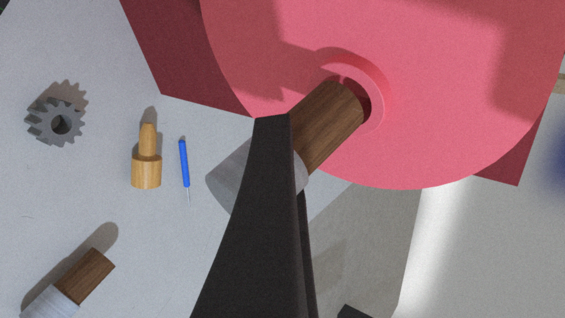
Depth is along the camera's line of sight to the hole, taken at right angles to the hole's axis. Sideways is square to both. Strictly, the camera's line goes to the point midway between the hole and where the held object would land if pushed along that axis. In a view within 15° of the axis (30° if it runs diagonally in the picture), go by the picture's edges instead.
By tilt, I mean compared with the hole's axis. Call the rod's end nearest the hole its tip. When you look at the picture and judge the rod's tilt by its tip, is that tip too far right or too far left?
The tip is too far right.
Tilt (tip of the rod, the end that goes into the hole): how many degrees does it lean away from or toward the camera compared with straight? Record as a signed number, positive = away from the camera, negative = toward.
-12°
